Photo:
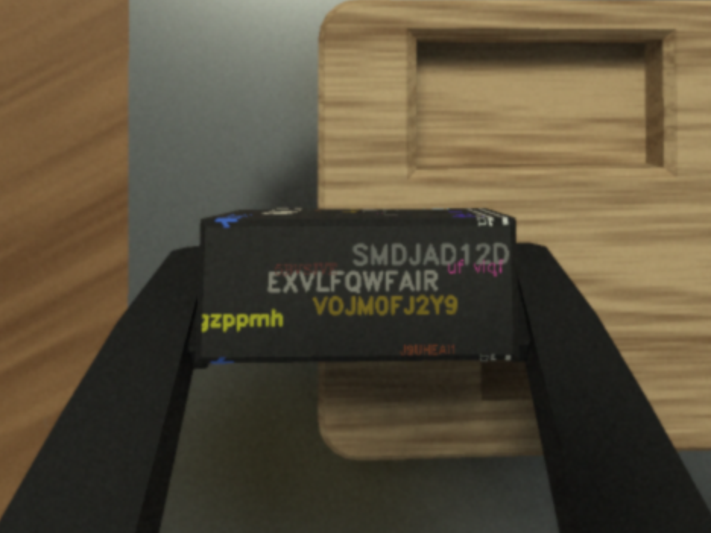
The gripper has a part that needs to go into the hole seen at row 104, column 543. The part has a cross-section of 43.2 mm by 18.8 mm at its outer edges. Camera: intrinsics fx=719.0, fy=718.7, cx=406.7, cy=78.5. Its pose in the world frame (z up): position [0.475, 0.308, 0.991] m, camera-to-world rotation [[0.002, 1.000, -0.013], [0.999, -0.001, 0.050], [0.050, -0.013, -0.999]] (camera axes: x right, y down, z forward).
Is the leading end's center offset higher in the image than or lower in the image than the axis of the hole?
Lower

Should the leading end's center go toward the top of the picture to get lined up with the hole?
Yes

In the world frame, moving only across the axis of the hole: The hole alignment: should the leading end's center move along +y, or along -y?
+y

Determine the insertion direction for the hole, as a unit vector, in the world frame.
[0.00, 0.00, -1.00]

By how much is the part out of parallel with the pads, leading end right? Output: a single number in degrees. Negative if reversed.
2

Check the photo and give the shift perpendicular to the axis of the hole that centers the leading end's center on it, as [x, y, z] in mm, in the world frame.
[-27.4, 35.6, 0.0]

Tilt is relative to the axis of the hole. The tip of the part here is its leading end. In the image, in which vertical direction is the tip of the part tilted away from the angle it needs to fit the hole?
Down

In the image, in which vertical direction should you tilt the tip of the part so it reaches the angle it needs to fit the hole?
Up

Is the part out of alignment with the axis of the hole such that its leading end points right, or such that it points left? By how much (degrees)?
Right, 1°
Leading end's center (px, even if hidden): (364, 262)
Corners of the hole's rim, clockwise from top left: (416, 38), (667, 38), (668, 169), (416, 171)
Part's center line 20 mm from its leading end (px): (360, 279)
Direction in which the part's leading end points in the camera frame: [-0.03, 0.13, 0.99]
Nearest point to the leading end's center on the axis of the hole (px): (563, 106)
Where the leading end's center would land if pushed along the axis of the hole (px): (365, 244)
